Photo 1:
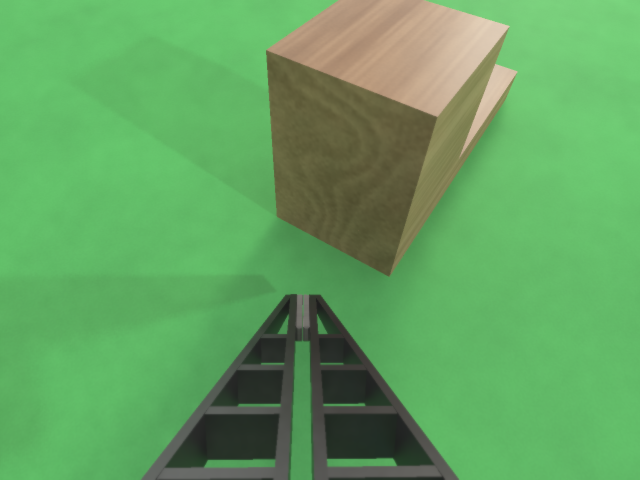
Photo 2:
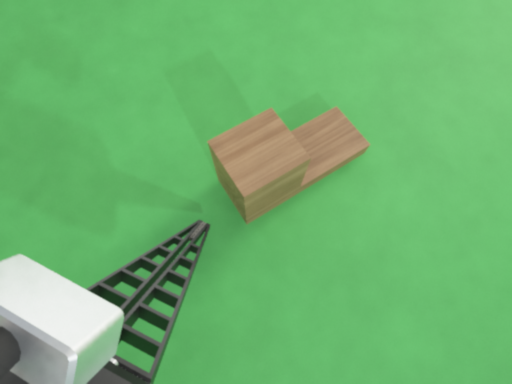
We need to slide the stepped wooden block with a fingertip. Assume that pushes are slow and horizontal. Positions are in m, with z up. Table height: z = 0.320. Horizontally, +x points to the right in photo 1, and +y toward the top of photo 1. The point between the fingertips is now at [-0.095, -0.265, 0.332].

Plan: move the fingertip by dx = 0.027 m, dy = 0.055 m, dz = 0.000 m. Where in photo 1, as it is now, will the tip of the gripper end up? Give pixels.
[373, 183]

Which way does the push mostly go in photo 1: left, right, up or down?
up

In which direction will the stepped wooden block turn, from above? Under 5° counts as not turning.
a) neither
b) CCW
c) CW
a

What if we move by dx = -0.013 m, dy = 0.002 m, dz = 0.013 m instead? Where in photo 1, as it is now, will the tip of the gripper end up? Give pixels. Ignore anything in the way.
[262, 273]

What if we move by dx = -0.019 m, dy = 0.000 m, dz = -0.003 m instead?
[246, 304]

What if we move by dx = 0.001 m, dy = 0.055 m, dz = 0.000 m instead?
[307, 181]
